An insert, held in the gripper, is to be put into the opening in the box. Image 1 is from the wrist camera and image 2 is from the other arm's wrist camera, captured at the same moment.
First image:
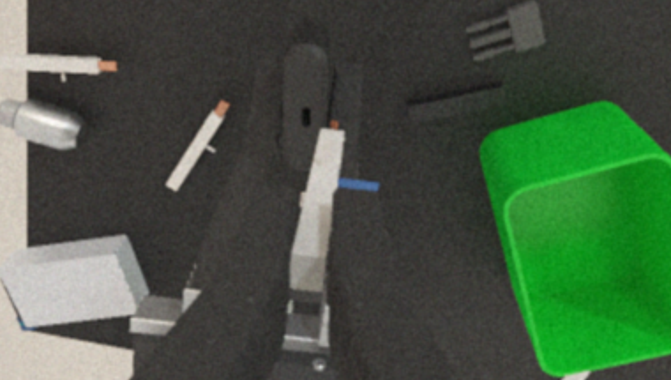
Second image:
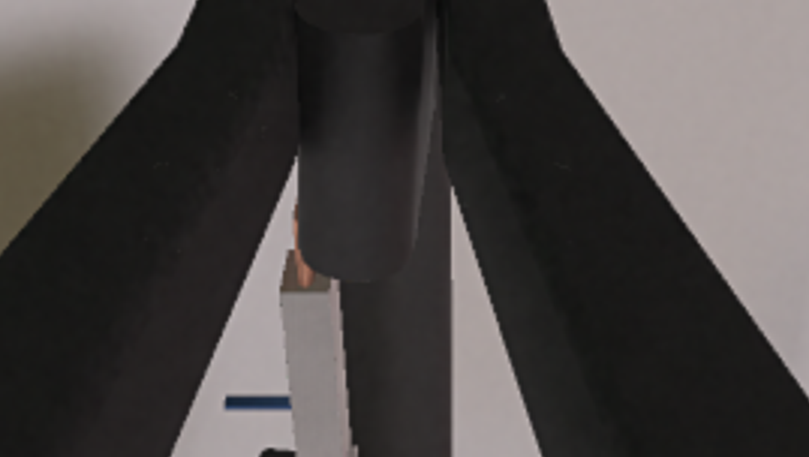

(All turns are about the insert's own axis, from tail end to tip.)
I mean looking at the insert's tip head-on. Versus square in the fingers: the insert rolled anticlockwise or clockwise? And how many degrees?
anticlockwise, 3°
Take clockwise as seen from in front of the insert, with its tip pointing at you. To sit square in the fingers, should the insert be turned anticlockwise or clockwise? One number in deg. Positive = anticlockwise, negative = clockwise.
-3
